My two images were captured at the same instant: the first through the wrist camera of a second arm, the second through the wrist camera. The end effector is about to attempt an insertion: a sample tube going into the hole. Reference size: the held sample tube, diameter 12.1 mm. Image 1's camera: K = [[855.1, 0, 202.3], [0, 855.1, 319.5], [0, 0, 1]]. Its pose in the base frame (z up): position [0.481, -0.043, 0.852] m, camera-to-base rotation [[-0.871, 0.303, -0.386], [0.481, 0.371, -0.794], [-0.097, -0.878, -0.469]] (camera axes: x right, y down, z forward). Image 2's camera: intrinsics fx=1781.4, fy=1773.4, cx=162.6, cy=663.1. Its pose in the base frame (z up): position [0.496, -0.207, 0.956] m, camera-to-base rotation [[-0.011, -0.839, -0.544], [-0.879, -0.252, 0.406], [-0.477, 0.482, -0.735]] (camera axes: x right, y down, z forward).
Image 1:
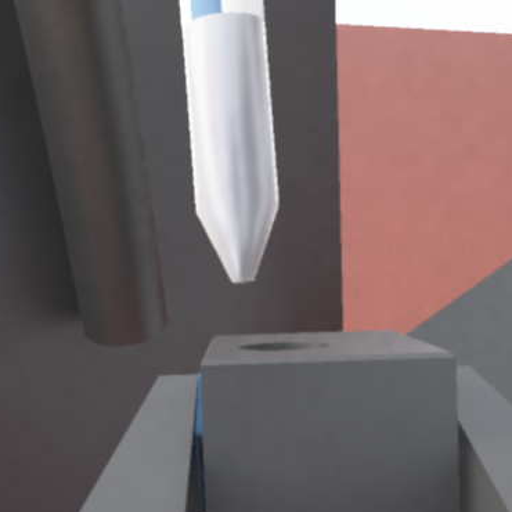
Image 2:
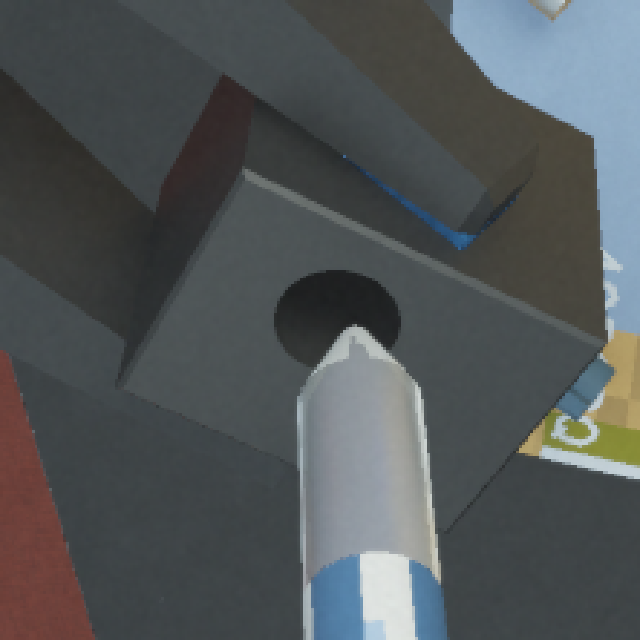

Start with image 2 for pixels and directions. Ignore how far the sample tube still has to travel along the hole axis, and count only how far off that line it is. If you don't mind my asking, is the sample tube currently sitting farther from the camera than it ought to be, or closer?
closer
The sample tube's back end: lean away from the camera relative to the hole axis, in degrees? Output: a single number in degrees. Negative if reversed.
0
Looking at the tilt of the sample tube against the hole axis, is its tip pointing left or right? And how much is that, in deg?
5 degrees left
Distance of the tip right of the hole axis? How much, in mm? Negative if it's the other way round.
2.0
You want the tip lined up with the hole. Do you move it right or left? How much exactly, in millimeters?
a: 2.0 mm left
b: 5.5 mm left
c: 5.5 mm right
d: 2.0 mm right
a
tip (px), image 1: x=243, y=282
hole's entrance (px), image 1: x=284, y=346
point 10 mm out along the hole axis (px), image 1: x=282, y=278
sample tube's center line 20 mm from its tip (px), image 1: x=232, y=147
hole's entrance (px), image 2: x=336, y=322
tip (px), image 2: x=354, y=338
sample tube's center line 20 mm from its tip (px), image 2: x=363, y=467
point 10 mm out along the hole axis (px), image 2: x=331, y=380
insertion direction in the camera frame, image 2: [0.12, -0.73, 0.67]
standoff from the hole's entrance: 9.7 mm
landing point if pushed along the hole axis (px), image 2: x=359, y=282
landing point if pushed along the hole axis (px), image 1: x=245, y=347
